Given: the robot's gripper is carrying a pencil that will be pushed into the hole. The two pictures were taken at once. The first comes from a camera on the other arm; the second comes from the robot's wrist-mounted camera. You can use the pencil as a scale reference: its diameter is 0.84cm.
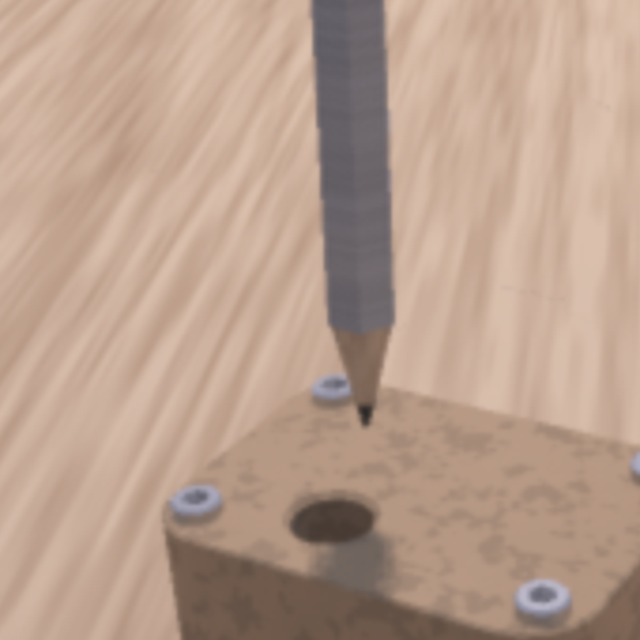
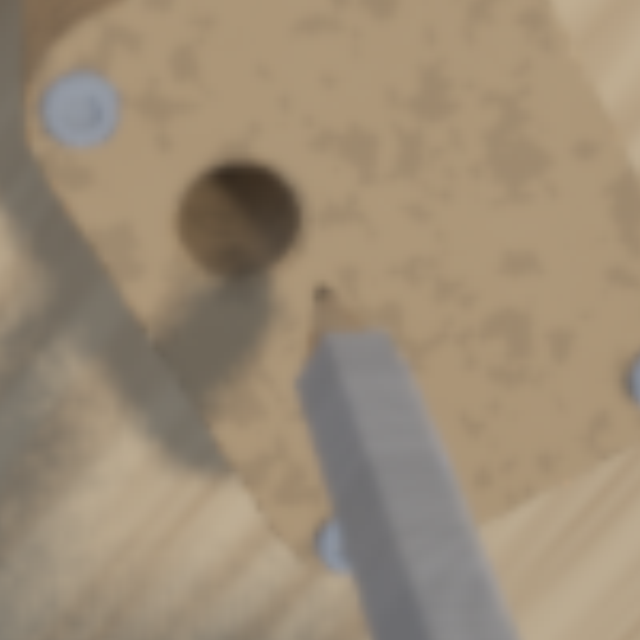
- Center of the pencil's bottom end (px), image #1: (366, 426)
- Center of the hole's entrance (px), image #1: (331, 516)
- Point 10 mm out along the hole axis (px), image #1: (324, 441)
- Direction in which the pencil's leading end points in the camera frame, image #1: [0.01, 0.87, 0.49]
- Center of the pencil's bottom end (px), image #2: (321, 288)
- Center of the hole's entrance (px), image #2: (239, 224)
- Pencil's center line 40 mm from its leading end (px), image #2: (432, 599)
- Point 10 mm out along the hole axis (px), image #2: (253, 277)
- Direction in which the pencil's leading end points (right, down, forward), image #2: [-0.02, -0.45, 0.89]
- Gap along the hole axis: 10.7 mm
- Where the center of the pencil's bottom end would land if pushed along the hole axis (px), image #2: (302, 231)
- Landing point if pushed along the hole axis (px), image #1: (372, 505)

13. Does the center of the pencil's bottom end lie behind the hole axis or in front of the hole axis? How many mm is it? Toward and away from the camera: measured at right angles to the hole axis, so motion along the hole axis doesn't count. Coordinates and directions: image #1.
Behind, 1.4 mm

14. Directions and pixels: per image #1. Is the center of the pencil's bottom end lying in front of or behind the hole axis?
Behind

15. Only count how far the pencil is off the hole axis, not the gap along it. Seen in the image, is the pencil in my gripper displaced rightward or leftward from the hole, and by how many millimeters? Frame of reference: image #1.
Rightward, 4.8 mm

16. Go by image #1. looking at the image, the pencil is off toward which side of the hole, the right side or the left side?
the right side

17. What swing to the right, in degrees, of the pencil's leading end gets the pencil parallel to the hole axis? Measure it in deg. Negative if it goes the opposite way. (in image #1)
2.2

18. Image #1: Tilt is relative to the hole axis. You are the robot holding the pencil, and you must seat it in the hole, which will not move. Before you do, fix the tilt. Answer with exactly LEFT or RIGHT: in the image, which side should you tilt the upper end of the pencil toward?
LEFT

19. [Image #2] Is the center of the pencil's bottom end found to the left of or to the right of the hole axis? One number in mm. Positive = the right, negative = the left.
4.6

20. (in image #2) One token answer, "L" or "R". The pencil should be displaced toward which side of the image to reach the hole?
L

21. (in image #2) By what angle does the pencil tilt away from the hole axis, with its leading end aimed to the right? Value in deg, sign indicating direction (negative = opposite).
-1.2
